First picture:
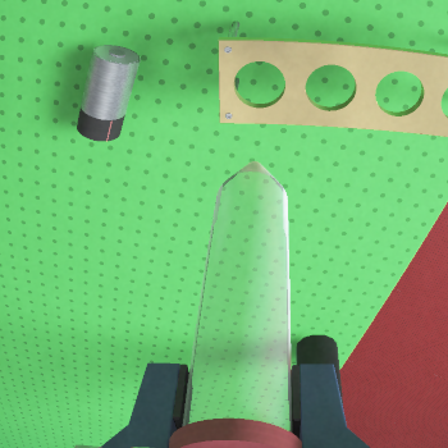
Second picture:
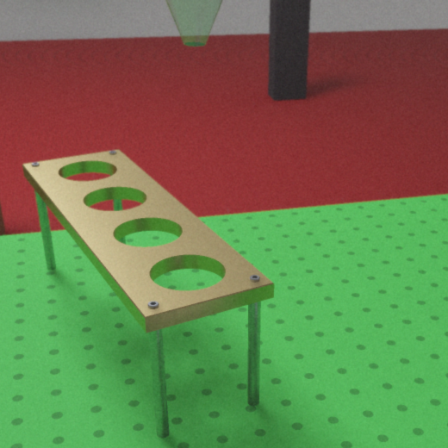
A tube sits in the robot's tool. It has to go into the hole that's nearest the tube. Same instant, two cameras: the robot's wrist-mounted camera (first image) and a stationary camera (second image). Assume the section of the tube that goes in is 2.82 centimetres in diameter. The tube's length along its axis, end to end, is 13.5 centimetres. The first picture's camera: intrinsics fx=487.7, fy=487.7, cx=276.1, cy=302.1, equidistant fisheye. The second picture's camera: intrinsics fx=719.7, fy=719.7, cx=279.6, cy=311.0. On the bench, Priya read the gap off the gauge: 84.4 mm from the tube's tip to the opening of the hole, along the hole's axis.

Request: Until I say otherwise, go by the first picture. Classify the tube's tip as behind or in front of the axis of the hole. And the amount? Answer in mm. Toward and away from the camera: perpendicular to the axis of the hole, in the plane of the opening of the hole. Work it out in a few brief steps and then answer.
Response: The first picture: tip at (254, 168), hole at (259, 85)
The second picture: tip at (194, 44), hole at (187, 271)
Let g be the gap along the axis, d the offset away from the first picture's camera, and s the offset to the right in the first picture
s ≈ 0.7 mm
In the first picture it looks 36.3 mm out along the axis: 0.36 g + 0.93 d = 36.3
In the second picture it looks 75.5 mm out along the axis: 0.88 g + 0.17 d + 0.45 s = 75.5
Solving: g = 84.2 mm, d = 6.4 mm
=> behind, 6.4 mm
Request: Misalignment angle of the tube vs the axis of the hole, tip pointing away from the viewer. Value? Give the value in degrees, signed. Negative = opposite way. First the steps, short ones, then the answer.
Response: Tip at (254, 168)
50 mm back along its center line: (248, 242)
If it were straight, that would be at (249, 240)
The difference has a component of 1.6 px away from the viewer
At about 2.18 px/mm, that's 1.6 / 2.18 = 0.7 mm
Its tail end leans asin(0.7 / 50) = 1° that way, so its tip points toward the viewer
=> -1
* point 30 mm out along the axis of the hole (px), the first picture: (257, 105)
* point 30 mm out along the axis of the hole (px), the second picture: (184, 200)
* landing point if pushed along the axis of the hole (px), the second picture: (202, 267)
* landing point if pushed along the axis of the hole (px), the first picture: (259, 95)
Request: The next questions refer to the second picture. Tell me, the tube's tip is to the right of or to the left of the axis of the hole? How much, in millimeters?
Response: right, 5.6 mm
